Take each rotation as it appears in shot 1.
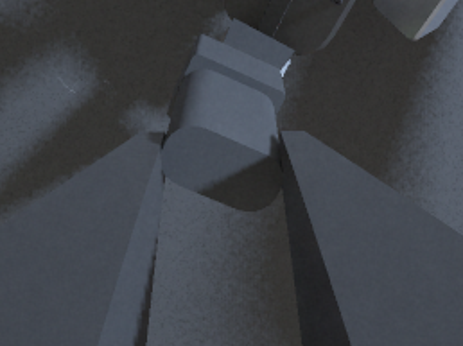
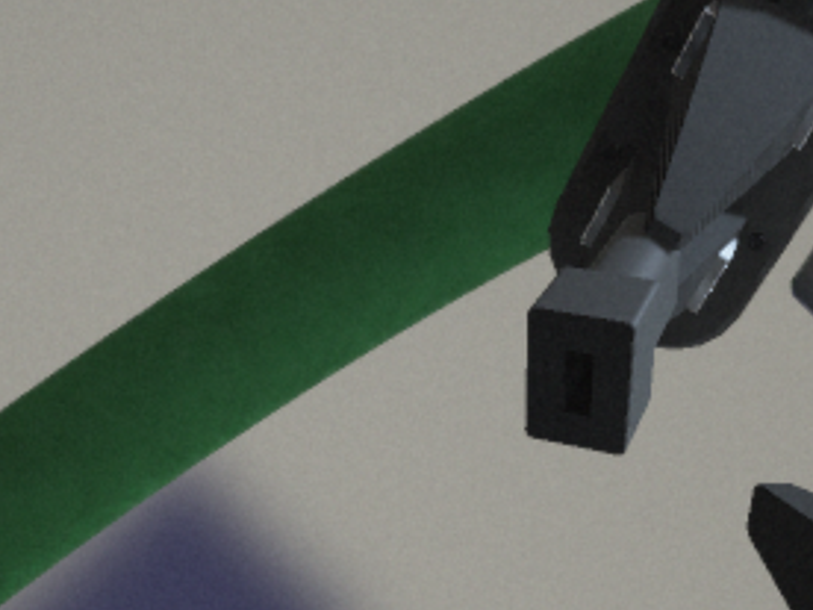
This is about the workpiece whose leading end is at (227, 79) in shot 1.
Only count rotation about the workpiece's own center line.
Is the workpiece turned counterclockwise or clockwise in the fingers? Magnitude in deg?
clockwise, 25 degrees
